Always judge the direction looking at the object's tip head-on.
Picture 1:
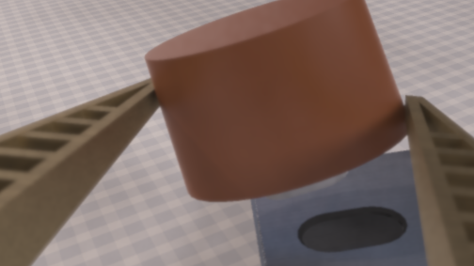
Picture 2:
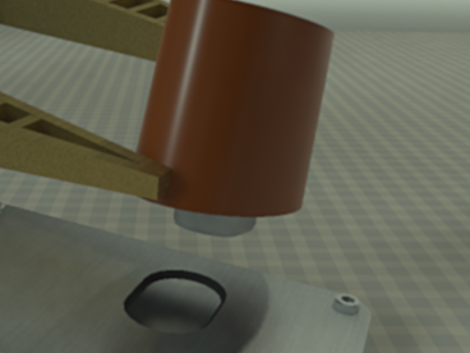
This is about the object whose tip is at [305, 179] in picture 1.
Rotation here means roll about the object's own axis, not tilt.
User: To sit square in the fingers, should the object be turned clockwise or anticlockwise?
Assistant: Anticlockwise
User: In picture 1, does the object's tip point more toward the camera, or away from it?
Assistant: Away
